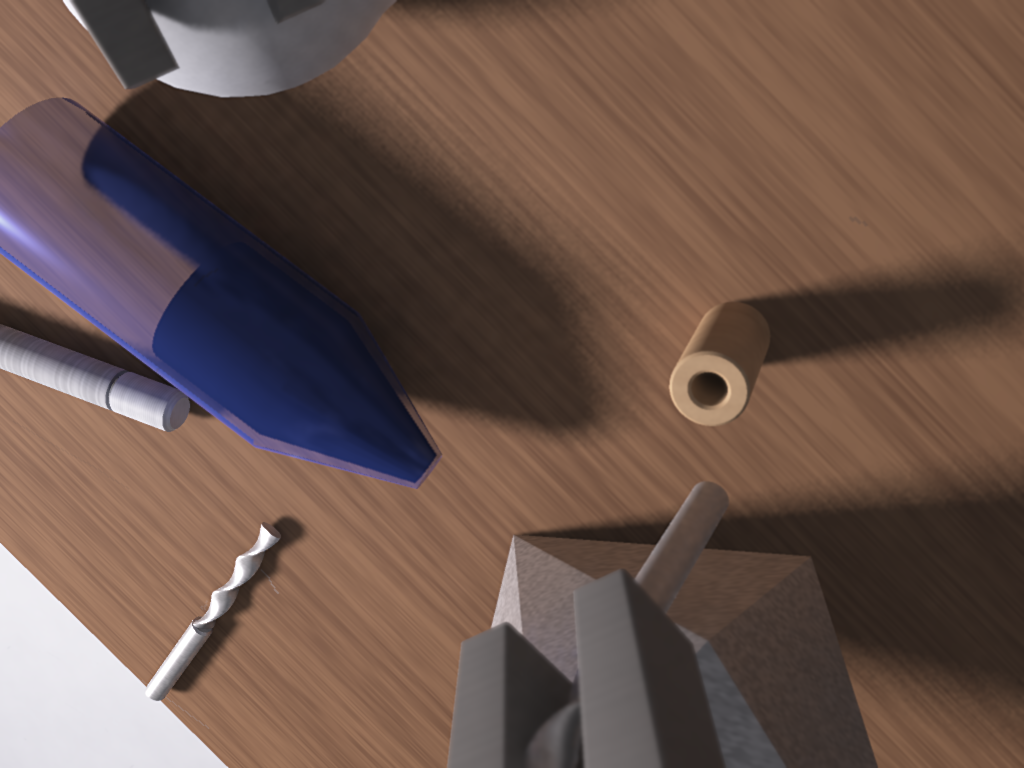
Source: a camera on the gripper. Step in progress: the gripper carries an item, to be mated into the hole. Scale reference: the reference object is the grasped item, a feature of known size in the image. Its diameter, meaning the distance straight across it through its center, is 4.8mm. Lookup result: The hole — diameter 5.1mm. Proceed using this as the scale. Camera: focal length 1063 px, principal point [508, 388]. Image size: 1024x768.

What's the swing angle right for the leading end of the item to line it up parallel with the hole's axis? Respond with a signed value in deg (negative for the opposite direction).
-6

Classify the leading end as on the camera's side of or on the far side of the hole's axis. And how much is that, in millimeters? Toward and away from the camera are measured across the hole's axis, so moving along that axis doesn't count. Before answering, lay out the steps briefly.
Leading end at [711, 495], hole at [708, 390]
Gap along the axis ≈ 14.6 mm
Pushed straight in, it lands at [729, 447]
Its miss has a component of 46.0 px away from the camera
Scale that way ≈ 6.54 px/mm
Offset = 46.0 / 6.54 = 7.0 mm
Final answer: 7.0 mm to the far side

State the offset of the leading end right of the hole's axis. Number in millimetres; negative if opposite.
5.5

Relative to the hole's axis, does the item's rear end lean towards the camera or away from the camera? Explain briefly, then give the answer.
If it were straight, the item would be seen about 29° from end-on
It's seen about 37° from end-on
Its rear end leans 37 - 29 = 8° away from the camera, so its leading end points towards the camera
Final answer: away
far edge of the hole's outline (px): [702, 405]
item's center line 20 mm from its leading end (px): [655, 587]
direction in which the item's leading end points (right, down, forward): [0.46, -0.44, 0.77]
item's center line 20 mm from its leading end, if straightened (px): [681, 578]
